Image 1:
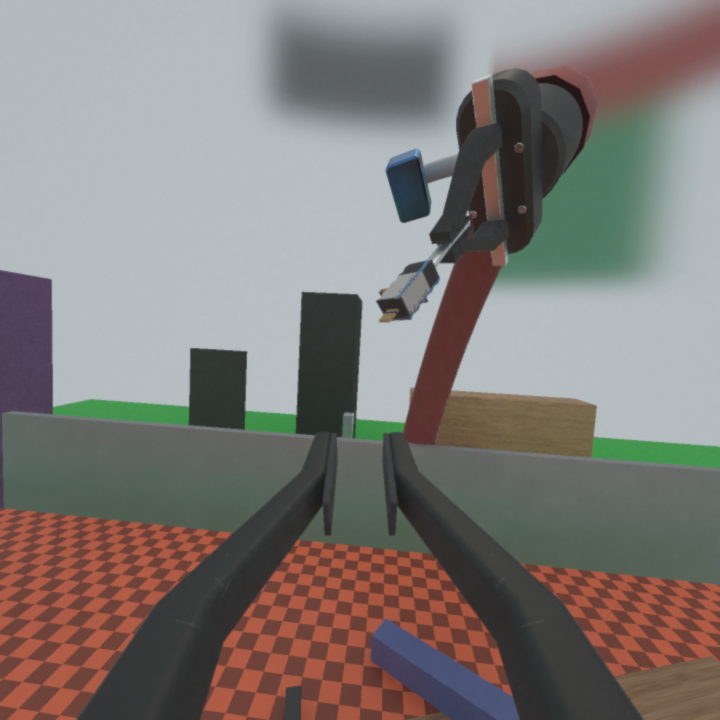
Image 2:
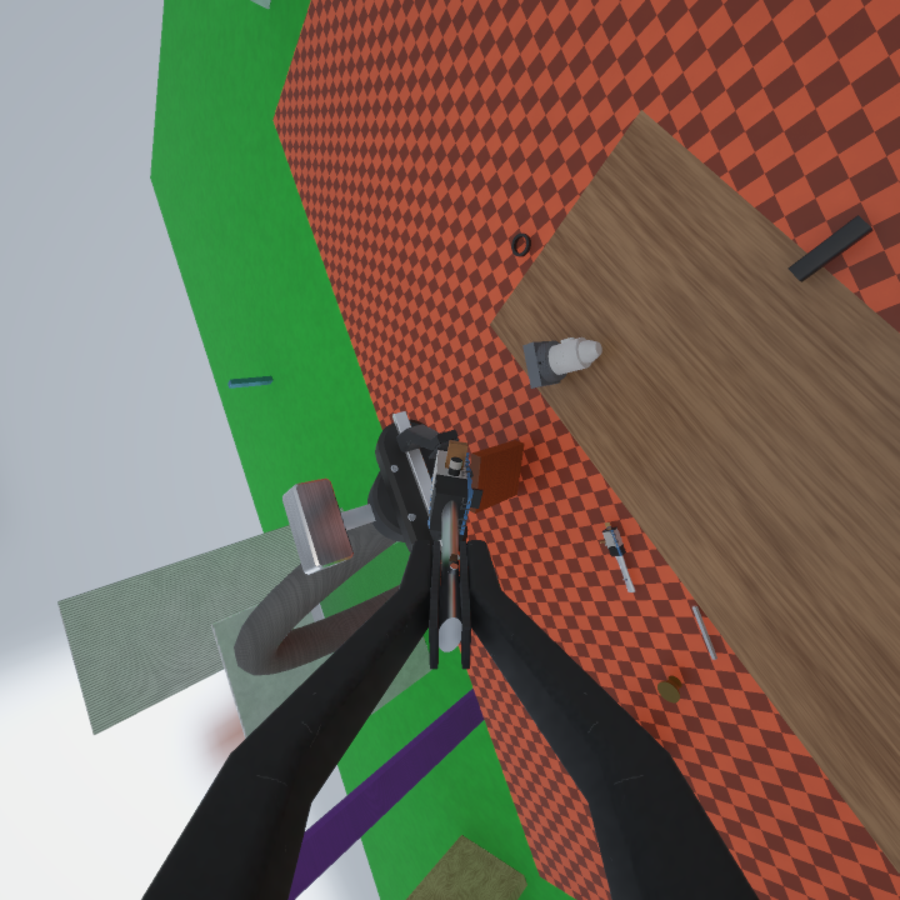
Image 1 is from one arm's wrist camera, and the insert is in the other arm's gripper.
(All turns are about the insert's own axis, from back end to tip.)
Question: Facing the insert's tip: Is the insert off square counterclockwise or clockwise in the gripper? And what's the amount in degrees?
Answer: 10 degrees counterclockwise
